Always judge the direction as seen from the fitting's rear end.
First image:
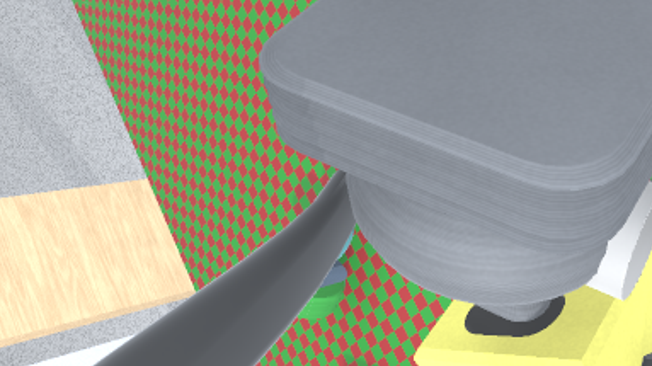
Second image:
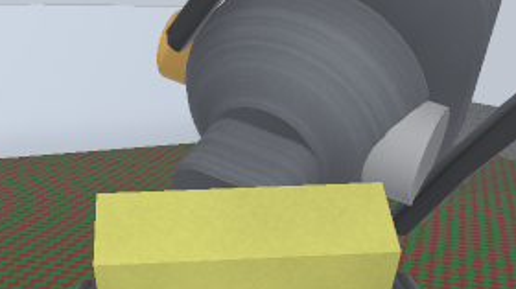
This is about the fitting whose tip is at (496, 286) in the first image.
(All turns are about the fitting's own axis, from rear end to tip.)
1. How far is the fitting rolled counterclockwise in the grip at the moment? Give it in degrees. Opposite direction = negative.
-28
